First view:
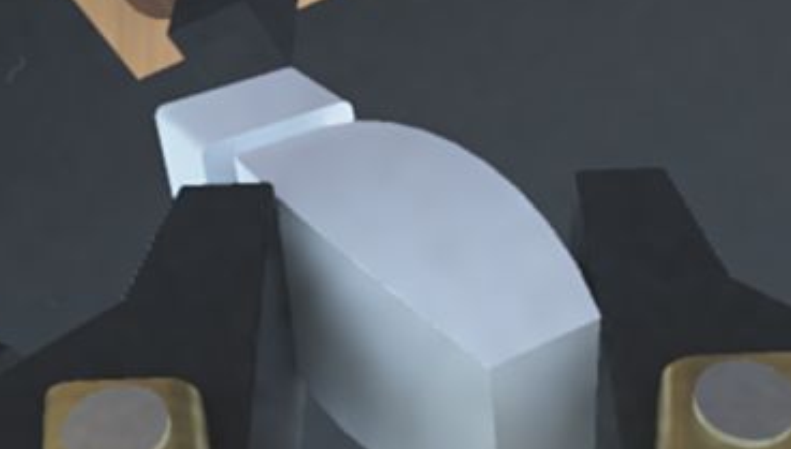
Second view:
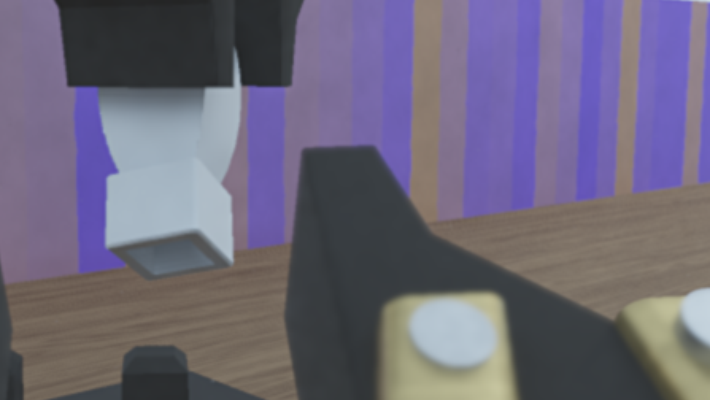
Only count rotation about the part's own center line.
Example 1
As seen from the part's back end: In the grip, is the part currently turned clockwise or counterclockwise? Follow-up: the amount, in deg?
counterclockwise, 4 deg

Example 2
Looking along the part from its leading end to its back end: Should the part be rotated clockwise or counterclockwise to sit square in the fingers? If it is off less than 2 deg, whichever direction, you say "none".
counterclockwise

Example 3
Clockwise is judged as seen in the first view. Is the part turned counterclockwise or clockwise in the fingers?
counterclockwise

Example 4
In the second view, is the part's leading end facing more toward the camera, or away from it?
toward

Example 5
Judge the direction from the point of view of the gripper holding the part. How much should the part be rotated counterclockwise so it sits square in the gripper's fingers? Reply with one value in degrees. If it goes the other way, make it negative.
-4
